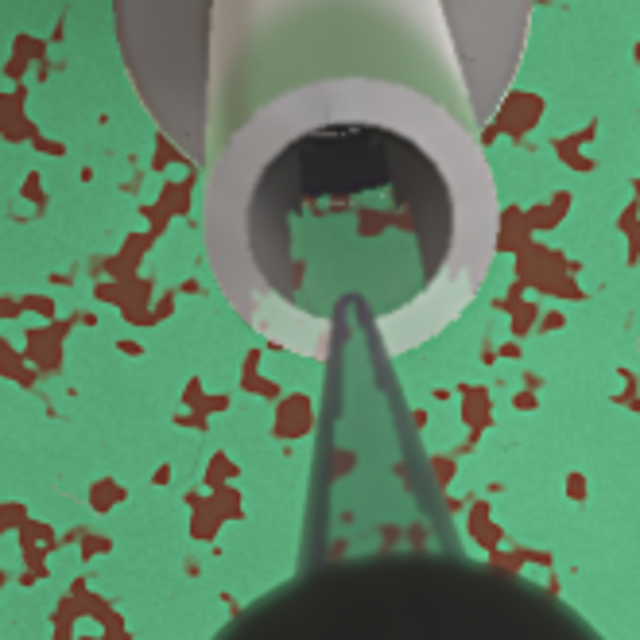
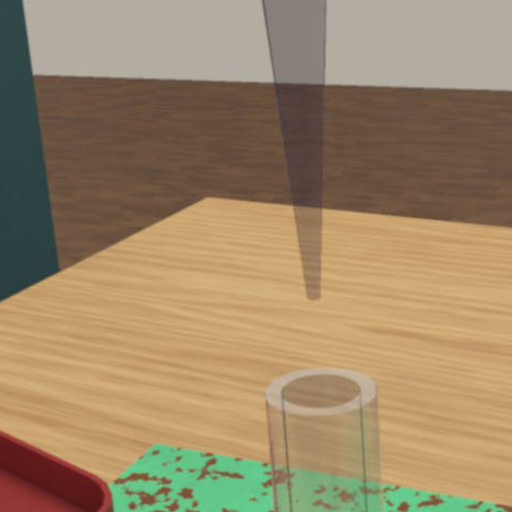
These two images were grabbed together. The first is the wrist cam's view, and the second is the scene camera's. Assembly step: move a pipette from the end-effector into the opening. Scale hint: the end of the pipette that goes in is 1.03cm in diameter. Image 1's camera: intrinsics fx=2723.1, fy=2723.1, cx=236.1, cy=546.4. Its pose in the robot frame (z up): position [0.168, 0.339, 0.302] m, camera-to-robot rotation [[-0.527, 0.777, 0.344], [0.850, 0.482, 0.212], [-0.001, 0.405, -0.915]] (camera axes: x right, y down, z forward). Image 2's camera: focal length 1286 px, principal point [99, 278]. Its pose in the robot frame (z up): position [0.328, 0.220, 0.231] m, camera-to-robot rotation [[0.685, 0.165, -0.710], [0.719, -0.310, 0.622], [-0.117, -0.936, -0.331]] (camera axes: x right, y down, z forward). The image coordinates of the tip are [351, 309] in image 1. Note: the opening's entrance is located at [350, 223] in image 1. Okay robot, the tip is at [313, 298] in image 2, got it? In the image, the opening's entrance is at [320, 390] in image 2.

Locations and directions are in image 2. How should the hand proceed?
It's lined up and straight, so slide it straight in.
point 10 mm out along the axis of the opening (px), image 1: [356, 274]
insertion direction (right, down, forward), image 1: [0.00, -0.40, 0.91]
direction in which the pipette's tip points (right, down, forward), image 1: [0.00, -0.41, 0.91]
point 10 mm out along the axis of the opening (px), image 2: [316, 334]
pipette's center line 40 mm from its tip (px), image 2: [297, 47]
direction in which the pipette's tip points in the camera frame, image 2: [0.12, 0.94, 0.33]
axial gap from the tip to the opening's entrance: 16 mm
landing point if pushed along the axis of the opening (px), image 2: [320, 392]
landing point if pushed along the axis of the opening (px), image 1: [341, 222]
